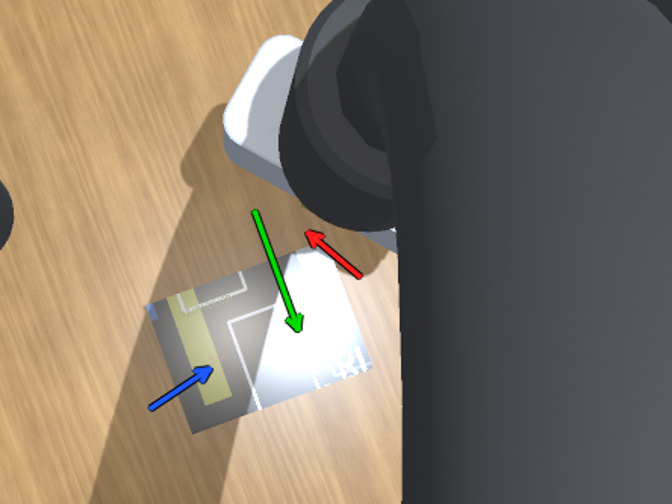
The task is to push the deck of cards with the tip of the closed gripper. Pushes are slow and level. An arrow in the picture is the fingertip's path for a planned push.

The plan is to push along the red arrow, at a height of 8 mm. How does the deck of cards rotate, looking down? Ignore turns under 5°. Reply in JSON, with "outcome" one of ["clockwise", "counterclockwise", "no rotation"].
{"outcome": "counterclockwise"}
